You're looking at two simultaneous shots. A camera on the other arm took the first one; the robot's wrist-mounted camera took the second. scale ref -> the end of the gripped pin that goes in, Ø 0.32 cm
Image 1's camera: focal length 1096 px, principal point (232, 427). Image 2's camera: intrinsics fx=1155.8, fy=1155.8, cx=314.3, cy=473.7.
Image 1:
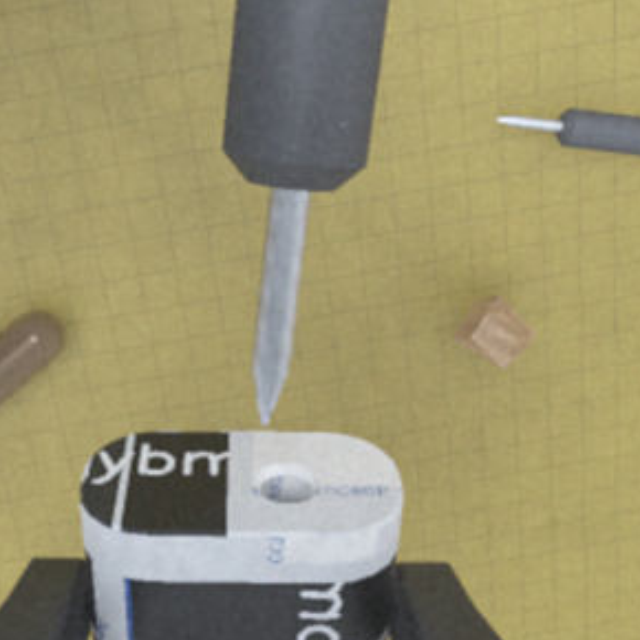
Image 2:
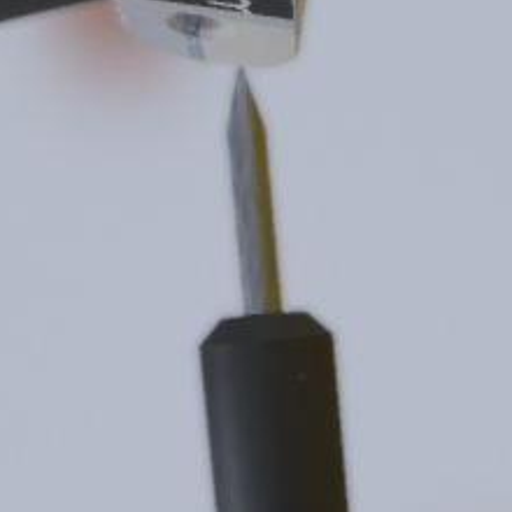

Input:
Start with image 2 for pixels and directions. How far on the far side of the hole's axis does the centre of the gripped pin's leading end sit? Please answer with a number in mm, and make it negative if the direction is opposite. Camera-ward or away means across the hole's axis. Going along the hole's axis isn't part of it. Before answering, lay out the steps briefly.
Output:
Image 2: leading end at (240, 67), hole at (200, 27)
Image 1: leading end at (264, 424), hole at (286, 483)
Let g be the gap along the axis, d the offset away from image 2's camera, and s the offset to the right in image 2
s ≈ 3.5 mm
In image 2 it looks 2.3 mm out along the axis: 0.95 g + 0.31 d - 0.01 s = 2.3
In image 1 it looks -2.0 mm across the axis (right is positive): 1.0 d + 0.07 s = -2.0
Solving: g = 3.2 mm, d = -2.2 mm
So: -2.2

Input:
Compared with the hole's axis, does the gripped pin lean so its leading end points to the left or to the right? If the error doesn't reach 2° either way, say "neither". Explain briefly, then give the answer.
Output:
Leading end at (240, 67)
30 mm back along its center line: (276, 452)
If it were straight, that would be at (186, 452)
The difference has a component of 91.1 px to the right
At about 12.65 px/mm, that's 91.1 / 12.65 = 7.2 mm
Its rear end leans asin(7.2 / 30) = 14° that way, so its leading end points to the left
So: left
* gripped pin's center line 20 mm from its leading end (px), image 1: (292, 170)
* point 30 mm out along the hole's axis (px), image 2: (148, 406)
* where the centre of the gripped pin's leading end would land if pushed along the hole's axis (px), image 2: (245, 26)
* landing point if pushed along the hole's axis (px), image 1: (263, 456)
